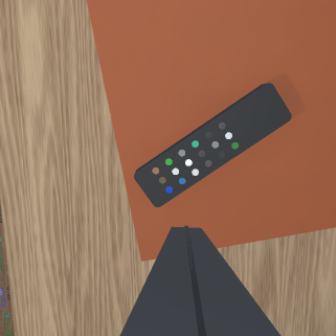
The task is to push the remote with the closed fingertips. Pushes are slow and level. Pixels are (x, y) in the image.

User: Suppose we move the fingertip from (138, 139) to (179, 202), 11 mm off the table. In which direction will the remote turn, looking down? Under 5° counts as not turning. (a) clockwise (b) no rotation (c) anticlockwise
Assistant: c
